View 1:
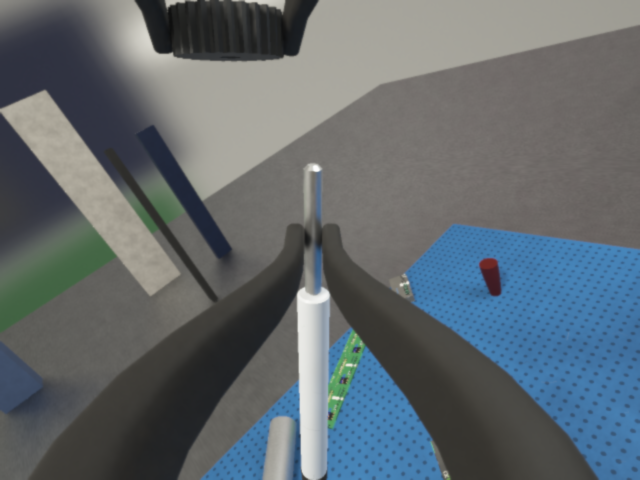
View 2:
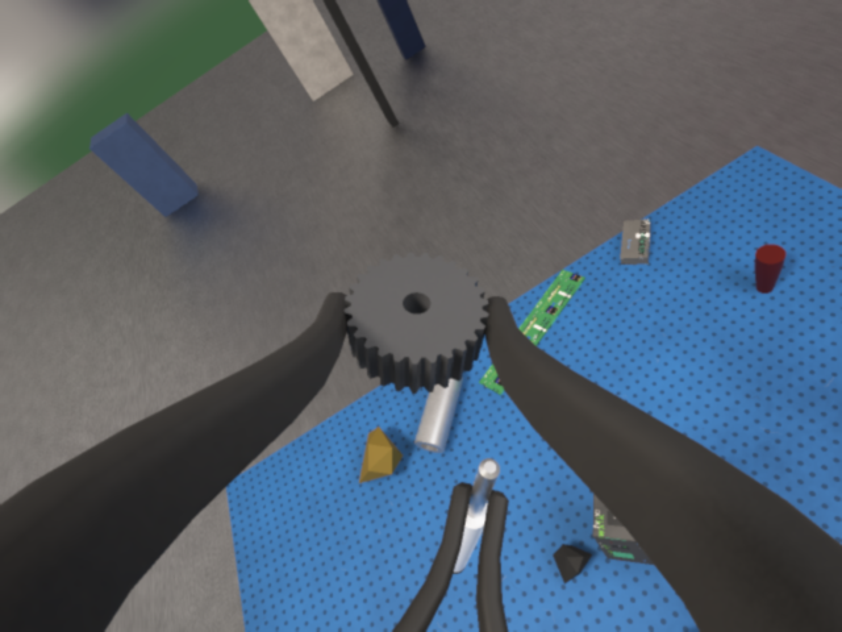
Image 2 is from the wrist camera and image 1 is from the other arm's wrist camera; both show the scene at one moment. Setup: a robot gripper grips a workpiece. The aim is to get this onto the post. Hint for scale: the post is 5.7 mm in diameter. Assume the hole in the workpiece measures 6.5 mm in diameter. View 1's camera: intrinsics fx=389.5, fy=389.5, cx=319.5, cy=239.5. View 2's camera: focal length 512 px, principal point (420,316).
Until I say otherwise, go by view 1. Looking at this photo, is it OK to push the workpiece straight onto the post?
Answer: Not yet. Swing the workpiece's back end 4 degrees closer to the camera, pivoting on its leading end. Move the workpiece 23 mm right and 20 mm closer to the camera. Then push it straight on.
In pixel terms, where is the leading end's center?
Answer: (230,57)
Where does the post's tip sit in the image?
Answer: (312,164)
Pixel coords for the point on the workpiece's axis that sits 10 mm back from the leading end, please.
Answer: (227,20)
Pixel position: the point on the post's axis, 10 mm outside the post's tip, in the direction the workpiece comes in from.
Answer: (312,130)
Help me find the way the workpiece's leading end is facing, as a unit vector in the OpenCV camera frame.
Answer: [0.00, 0.94, 0.35]
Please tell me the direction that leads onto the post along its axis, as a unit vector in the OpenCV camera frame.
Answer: [0.00, 0.91, 0.41]
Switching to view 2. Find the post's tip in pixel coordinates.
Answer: (490,467)
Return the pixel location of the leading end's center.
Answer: (415,335)
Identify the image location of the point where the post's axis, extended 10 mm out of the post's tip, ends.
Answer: (495,454)
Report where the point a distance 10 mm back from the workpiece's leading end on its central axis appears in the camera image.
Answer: (416,309)
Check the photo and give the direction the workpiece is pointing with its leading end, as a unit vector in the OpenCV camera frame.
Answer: [-0.02, 0.62, 0.78]
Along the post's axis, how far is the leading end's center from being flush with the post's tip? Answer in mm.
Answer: 29 mm
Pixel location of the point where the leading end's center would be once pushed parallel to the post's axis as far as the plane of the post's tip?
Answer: (415,389)
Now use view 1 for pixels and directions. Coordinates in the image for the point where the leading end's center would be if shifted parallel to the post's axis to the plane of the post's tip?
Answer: (238,152)
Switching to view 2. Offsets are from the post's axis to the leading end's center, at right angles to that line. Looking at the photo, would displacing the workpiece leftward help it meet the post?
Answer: No
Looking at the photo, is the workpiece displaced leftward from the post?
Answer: Yes
